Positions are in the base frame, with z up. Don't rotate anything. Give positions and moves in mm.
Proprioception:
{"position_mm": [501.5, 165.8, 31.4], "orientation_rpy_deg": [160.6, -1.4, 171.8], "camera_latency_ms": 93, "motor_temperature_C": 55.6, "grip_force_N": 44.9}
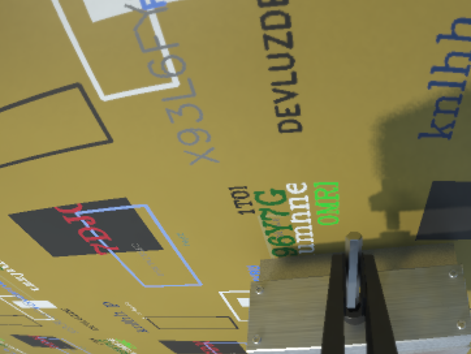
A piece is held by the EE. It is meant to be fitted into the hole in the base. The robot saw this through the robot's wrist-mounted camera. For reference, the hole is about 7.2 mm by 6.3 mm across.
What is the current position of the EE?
[501.5, 165.8, 31.4]
